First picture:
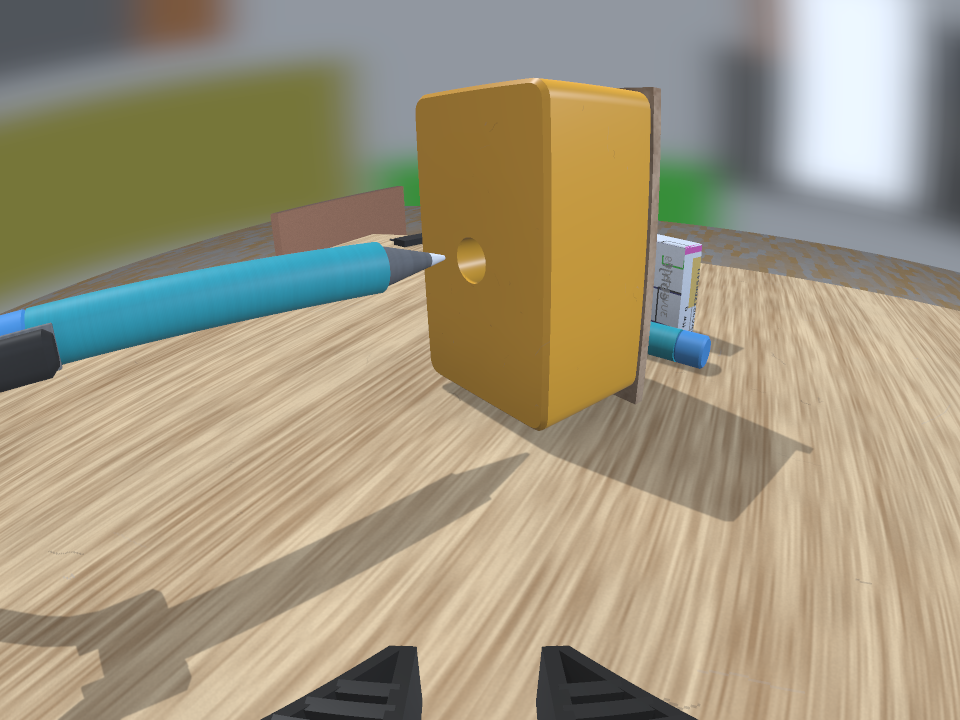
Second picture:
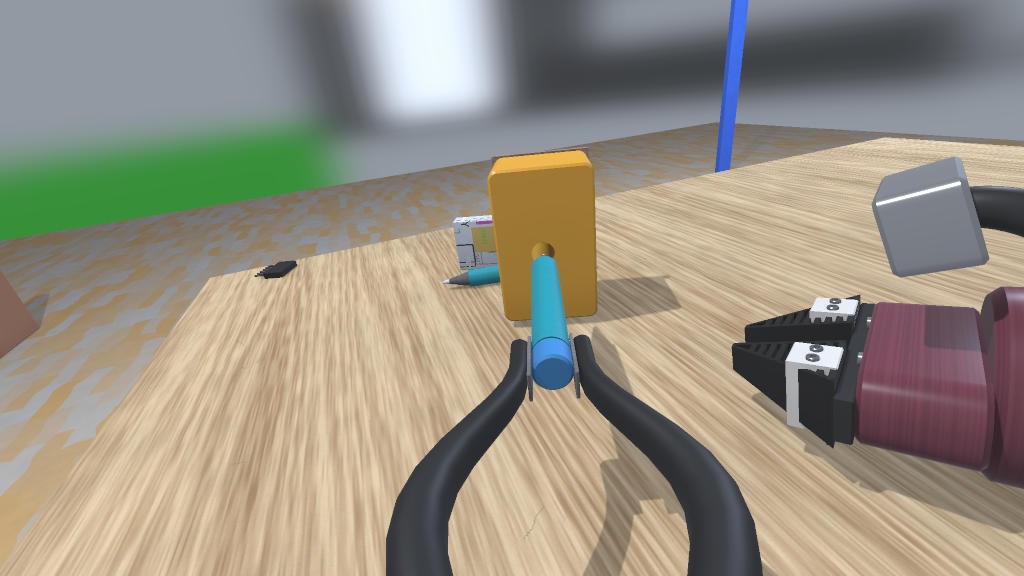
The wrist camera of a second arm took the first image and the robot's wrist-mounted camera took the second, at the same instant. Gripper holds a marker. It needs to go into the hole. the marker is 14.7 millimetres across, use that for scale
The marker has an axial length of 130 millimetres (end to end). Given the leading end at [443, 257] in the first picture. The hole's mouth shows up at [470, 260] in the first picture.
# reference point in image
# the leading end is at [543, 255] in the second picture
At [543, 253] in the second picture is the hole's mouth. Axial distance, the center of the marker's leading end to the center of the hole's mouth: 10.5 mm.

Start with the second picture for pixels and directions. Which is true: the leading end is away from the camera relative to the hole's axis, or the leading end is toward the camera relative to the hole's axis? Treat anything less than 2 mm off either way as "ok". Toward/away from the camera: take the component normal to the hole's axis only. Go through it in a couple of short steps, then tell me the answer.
The second picture: leading end at [543, 255], hole at [543, 253]
The first picture: leading end at [443, 257], hole at [470, 260]
Let g be the gap along the axis, d the offset away from the second picture's camera, and s the offset to the right in the second picture
s ≈ 0.1 mm
In the second picture it looks 1.2 mm out along the axis: 0.37 g + 0.93 d = 1.2
In the first picture it looks 7.9 mm out along the axis: 0.82 g + 0.2 d - 0.54 s = 7.9
Solving: g = 10.4 mm, d = -2.8 mm
So: Toward

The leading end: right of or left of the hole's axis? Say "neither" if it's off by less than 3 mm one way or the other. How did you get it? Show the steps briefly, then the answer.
Leading end at [543, 255], hole at [543, 253]
Gap along the axis ≈ 10.5 mm
Pushed straight in, it lands at [543, 249]
Its miss has a component of 0.2 px right
Scale that way ≈ 1.54 px/mm
Offset = 0.2 / 1.54 = 0.1 mm
So: neither
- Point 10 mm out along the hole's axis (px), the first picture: [445, 266]
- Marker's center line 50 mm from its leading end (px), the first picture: [287, 282]
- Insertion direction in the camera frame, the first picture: [0.79, -0.28, 0.55]
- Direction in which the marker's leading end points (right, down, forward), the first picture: [0.77, -0.23, 0.59]
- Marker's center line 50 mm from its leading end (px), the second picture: [545, 285]
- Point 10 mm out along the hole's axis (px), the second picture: [543, 259]
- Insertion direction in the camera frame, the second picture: [0.05, -0.43, 0.90]
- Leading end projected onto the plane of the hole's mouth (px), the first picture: [471, 252]
